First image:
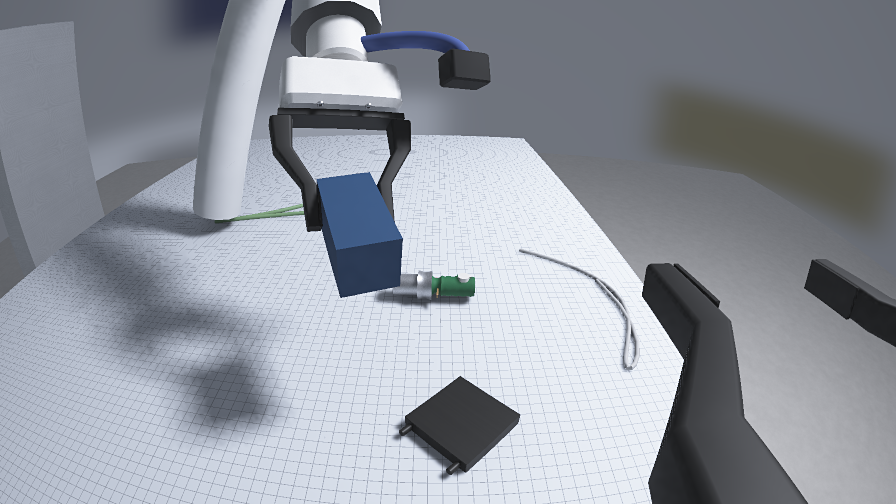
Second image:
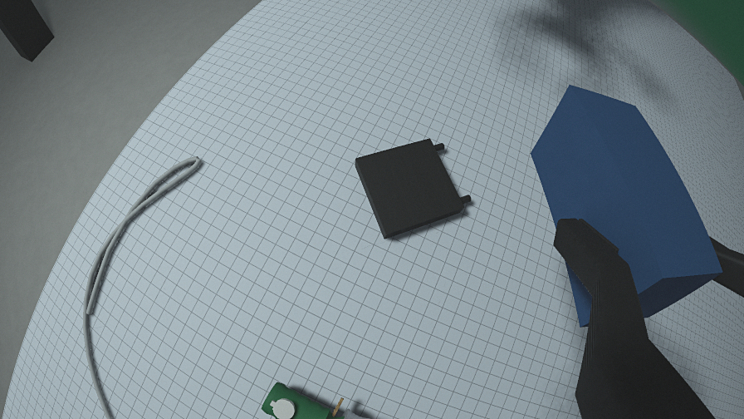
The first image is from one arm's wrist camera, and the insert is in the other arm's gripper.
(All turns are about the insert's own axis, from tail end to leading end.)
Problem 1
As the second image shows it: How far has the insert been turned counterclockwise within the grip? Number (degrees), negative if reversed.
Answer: -8
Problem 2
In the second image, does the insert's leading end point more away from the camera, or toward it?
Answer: Away
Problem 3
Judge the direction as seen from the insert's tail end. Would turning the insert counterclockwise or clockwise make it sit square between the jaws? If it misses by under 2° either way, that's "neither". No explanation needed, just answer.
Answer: Counterclockwise
